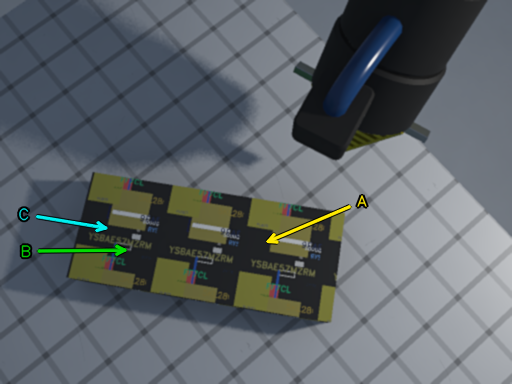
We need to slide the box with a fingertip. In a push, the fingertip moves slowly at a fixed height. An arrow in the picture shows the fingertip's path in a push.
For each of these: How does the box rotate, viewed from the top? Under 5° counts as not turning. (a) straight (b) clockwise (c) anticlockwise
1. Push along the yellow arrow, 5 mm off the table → b
